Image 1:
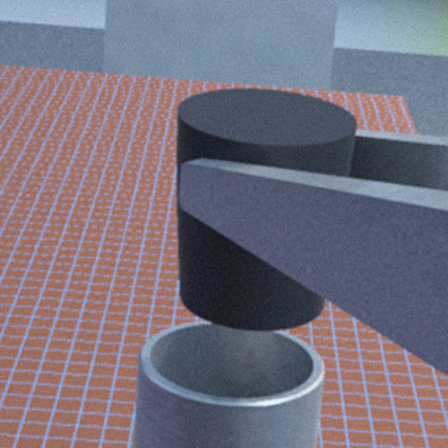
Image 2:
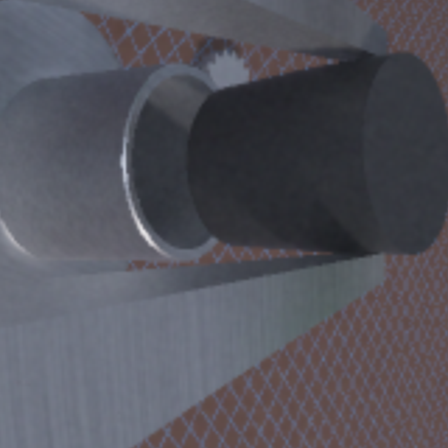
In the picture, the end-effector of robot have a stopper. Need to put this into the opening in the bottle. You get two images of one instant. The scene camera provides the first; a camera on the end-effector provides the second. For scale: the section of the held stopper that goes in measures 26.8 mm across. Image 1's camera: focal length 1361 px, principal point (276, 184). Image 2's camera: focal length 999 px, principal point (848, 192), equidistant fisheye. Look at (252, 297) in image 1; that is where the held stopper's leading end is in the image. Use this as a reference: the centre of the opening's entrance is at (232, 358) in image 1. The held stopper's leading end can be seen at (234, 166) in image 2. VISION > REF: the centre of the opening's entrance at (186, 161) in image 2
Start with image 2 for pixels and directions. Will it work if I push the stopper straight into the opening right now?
Not yet. Shift the stopper 1.1 mm toward the top of the picture and 2.3 mm away from the viewer. Then guide it straight in.
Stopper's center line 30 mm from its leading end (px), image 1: (266, 126)
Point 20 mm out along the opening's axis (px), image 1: (241, 249)
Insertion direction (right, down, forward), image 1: [-0.08, 0.94, 0.32]
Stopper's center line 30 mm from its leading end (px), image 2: (400, 153)
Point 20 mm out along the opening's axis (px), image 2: (285, 156)
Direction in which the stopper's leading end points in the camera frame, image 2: [-1.00, 0.05, 0.03]
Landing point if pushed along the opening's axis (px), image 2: (178, 169)
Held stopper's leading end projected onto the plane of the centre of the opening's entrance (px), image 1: (246, 361)
